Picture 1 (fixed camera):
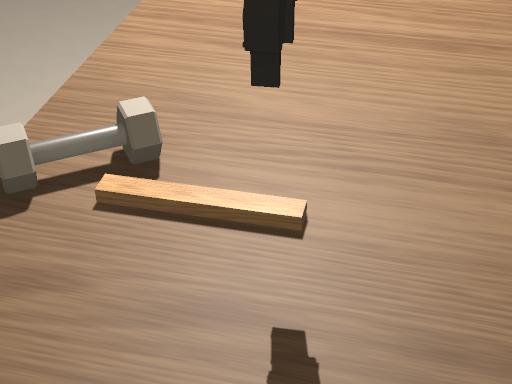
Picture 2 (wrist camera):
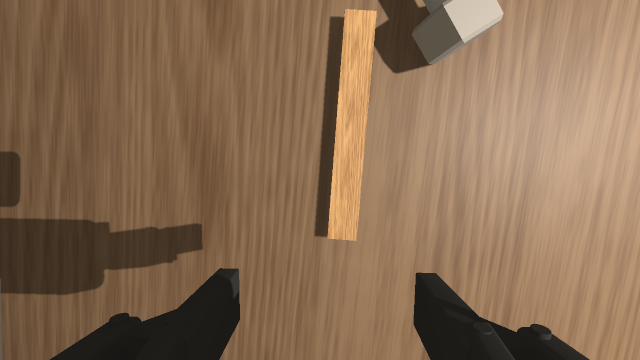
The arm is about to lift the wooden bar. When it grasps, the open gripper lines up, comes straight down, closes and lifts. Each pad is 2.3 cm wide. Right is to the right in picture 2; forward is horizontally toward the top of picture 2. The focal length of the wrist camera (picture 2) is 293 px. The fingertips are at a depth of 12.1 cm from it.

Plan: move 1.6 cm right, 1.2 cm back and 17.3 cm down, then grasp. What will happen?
It slips out of the fingers as they lift.

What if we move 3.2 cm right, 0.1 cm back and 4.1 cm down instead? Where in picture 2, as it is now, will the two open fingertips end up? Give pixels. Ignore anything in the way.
[320, 261] and [452, 263]
